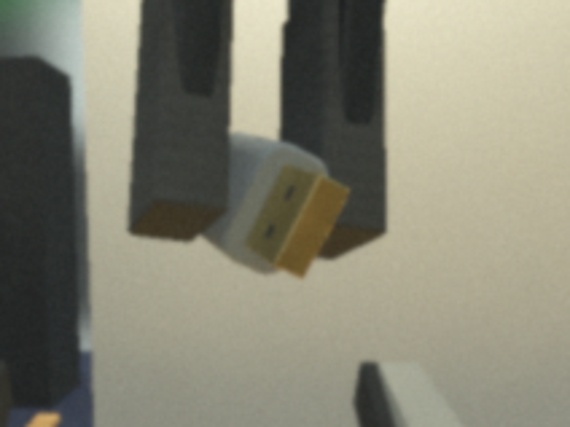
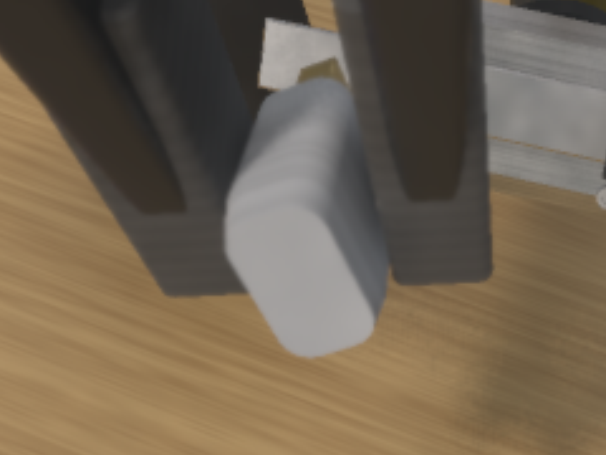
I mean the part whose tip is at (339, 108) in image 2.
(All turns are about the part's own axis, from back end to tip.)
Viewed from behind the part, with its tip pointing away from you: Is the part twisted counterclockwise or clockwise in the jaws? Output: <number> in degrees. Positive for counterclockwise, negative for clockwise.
17
